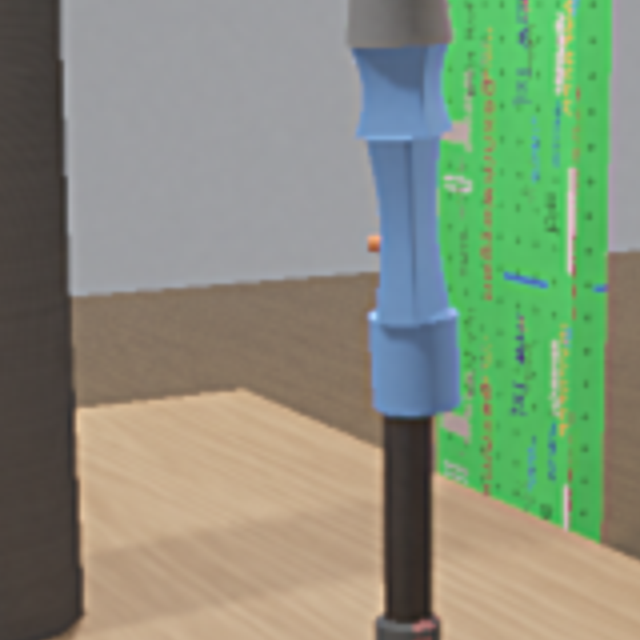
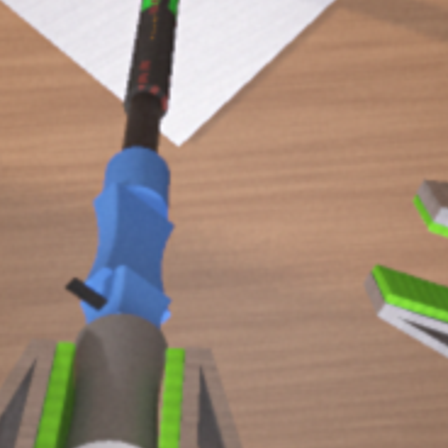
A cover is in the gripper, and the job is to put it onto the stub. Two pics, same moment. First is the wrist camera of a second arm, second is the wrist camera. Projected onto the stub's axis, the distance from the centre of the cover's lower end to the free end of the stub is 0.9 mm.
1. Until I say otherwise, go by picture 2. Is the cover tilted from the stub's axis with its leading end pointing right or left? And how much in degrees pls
left, 1°

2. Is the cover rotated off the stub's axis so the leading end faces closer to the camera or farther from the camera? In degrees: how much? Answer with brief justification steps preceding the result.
Leading end at x=137, y=174
50 mm back along its center line: x=116, y=400
If it were straight, that would be at x=109, y=382
The difference has a component of 17.3 px farther from the camera
At about 6.66 px/mm, that's 17.3 / 6.66 = 2.6 mm
Its back end leans asin(2.6 / 50) = 3° that way, so its leading end points closer to the camera
Answer: closer, 3°
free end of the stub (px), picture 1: x=407, y=413
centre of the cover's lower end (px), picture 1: x=417, y=406
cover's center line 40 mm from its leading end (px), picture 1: x=400, y=54
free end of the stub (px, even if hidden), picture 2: x=136, y=177
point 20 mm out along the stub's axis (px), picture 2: x=126, y=248
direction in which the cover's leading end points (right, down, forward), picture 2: [-0.04, -0.46, 0.89]
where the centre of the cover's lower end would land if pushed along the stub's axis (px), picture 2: x=138, y=171
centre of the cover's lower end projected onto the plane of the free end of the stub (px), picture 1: x=417, y=413

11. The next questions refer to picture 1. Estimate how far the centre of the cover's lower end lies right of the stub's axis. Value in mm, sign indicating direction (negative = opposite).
1.2

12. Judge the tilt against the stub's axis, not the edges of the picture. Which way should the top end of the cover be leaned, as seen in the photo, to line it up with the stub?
Right

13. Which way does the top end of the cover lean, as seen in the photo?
Left
